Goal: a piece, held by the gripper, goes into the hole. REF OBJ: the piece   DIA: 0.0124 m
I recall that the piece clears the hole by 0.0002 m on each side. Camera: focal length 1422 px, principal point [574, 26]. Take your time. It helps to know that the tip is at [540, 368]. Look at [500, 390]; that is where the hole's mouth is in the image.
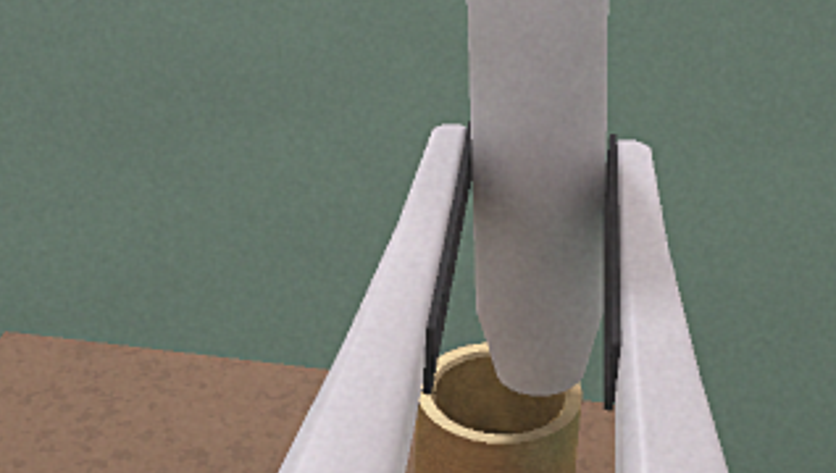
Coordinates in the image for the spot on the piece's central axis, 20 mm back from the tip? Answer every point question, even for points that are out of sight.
[539, 188]
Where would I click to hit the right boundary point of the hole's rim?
[565, 394]
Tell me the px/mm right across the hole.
10.2
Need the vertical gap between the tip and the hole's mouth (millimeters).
3
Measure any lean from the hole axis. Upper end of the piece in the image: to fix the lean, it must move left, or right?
right
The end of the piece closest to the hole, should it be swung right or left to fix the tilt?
It should be swung left.
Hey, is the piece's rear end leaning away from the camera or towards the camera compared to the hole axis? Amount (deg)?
0°
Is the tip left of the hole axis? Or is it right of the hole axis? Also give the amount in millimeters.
4 mm right
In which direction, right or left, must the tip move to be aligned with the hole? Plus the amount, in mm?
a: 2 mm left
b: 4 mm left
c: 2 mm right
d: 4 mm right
b
